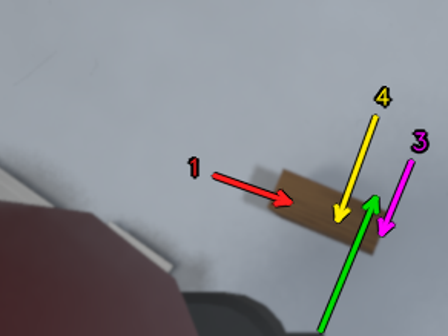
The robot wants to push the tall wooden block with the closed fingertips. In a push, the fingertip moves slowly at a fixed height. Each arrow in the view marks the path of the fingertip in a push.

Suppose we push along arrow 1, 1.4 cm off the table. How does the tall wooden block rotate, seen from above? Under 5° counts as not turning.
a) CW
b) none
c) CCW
b
